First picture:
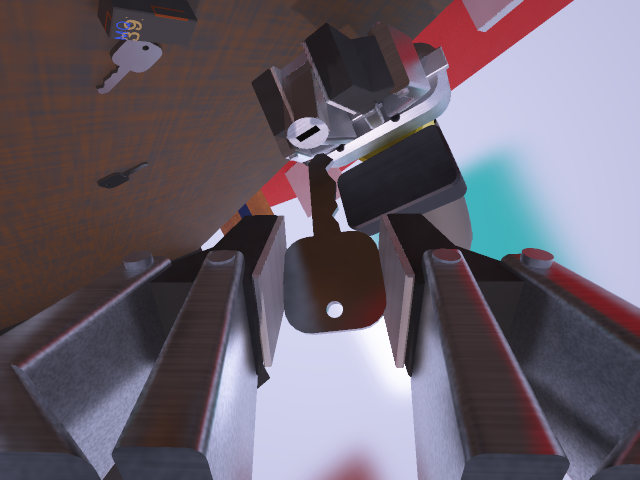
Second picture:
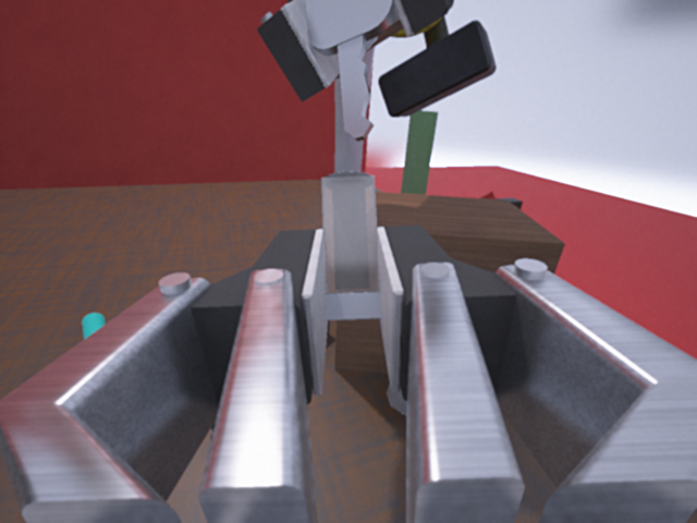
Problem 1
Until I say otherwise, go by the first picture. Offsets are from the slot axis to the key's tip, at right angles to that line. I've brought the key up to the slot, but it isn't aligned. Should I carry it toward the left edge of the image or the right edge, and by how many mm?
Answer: The left edge, 3.1 mm
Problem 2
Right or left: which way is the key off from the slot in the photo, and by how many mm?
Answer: Right, 3.1 mm
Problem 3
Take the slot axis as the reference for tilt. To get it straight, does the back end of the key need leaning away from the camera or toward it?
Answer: Toward the camera
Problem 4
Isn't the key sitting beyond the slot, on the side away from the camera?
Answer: No
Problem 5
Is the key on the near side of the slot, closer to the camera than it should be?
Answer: Yes
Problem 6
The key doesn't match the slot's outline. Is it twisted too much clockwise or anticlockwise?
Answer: clockwise
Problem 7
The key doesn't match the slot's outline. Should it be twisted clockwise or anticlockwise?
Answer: anticlockwise
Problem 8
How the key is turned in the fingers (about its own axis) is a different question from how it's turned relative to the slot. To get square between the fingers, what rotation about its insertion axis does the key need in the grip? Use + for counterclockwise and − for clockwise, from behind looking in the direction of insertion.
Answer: -8°
